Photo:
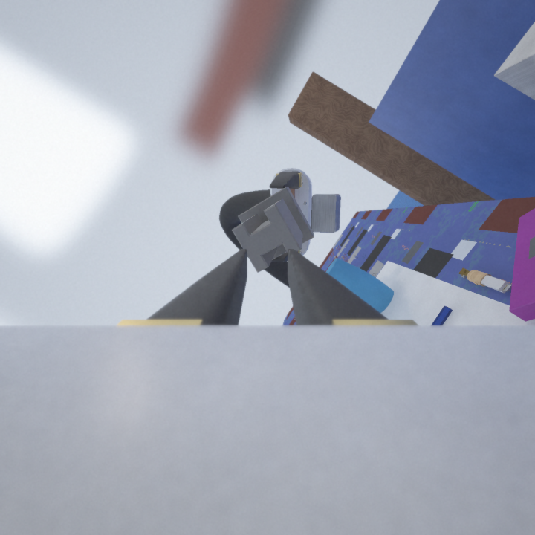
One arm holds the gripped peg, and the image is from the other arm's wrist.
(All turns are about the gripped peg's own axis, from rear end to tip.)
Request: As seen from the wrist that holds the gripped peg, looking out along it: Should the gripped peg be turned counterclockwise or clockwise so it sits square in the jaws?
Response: Counterclockwise

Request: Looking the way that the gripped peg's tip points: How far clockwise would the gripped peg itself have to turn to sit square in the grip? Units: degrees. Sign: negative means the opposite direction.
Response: -30

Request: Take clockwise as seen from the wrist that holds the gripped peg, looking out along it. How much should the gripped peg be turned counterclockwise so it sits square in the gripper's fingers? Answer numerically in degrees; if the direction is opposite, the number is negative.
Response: 30

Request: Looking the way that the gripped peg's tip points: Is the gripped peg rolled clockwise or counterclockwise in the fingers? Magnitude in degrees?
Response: Clockwise, 30 degrees
